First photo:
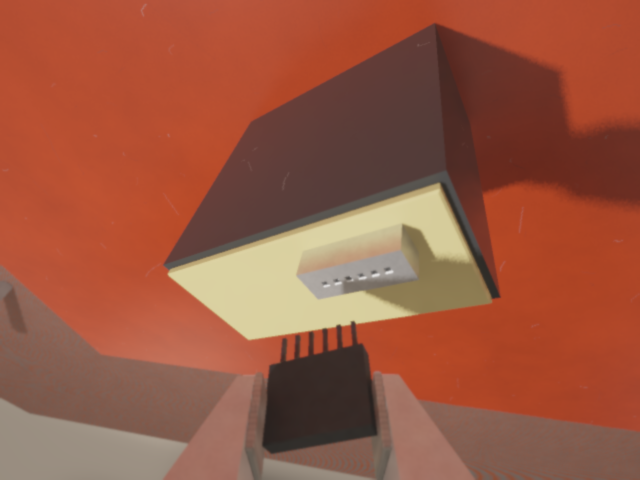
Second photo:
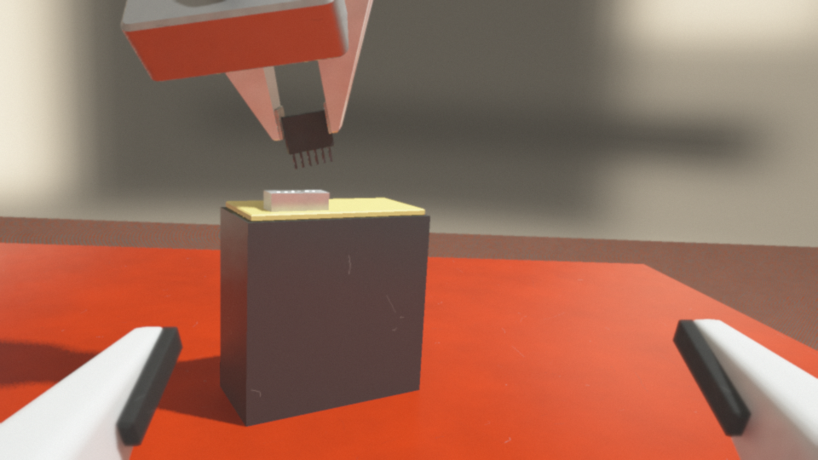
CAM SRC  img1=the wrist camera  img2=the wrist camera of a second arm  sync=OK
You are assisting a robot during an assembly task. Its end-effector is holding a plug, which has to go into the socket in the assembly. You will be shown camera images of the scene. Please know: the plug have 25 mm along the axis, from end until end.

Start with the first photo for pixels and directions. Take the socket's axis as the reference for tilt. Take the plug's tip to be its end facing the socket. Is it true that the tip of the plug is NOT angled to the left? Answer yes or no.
no
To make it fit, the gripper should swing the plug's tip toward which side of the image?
Right
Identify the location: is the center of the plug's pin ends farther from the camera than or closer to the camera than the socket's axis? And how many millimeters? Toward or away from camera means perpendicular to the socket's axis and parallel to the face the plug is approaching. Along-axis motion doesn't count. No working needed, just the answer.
farther, 7 mm
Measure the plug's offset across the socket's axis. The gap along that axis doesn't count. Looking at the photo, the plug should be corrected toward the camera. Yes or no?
Yes
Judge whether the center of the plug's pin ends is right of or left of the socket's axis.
left
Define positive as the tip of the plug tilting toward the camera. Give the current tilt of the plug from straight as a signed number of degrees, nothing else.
-9
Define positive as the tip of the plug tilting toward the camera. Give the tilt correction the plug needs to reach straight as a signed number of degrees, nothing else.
9
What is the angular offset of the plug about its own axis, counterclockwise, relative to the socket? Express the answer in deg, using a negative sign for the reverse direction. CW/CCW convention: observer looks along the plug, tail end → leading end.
-9
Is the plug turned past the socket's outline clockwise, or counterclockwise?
clockwise
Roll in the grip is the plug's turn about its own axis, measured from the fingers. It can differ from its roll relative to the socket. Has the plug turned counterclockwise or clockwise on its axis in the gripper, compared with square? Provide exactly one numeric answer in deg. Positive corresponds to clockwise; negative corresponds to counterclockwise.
-22
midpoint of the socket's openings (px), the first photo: (354, 277)
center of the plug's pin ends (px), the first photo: (318, 330)
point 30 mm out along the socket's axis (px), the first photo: (335, 400)
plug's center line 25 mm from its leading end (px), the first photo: (318, 440)
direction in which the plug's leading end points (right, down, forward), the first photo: [-0.01, -0.63, 0.78]
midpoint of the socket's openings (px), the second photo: (296, 191)
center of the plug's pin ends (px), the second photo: (314, 165)
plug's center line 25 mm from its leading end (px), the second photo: (304, 113)
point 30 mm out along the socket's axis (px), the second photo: (298, 127)
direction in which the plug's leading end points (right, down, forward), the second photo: [0.13, 0.94, 0.31]
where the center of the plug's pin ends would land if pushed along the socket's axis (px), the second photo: (313, 190)
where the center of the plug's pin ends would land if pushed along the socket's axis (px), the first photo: (327, 288)
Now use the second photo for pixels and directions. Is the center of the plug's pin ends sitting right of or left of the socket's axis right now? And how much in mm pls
right, 8 mm
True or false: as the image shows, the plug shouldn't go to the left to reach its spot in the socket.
False
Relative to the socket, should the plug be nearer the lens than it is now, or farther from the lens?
Nearer
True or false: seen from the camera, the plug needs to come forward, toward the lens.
True
